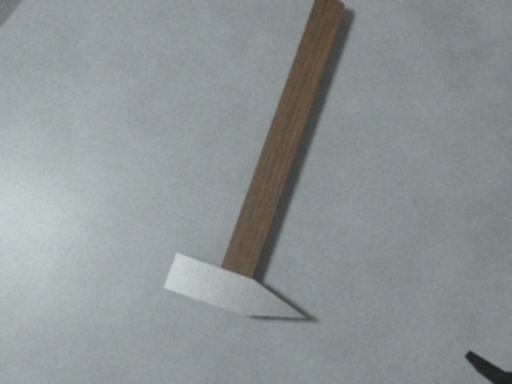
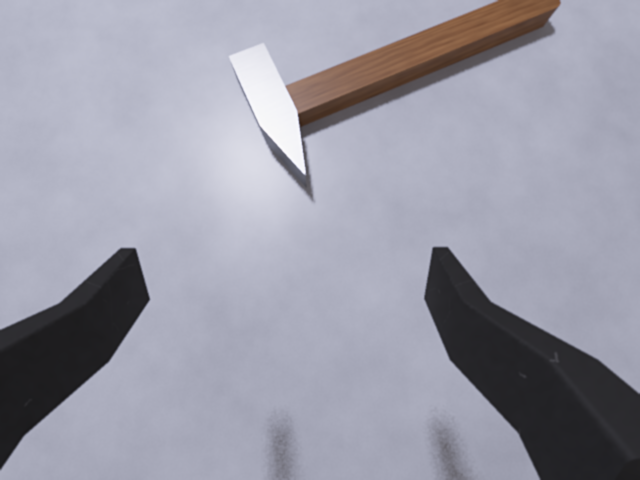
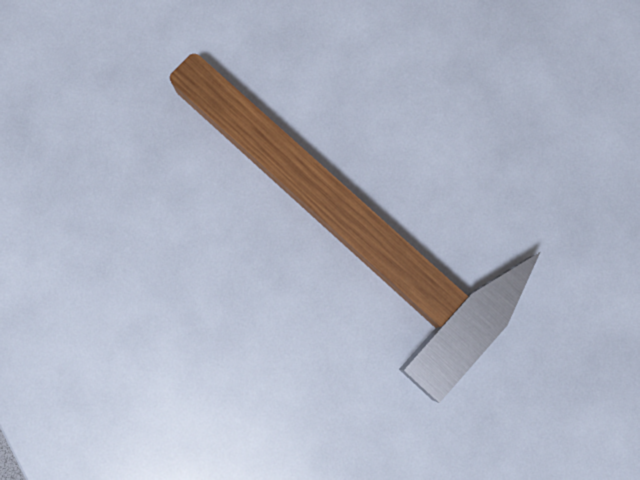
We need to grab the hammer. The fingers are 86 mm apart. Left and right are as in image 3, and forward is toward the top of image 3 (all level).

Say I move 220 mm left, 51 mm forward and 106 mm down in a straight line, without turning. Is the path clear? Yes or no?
Yes
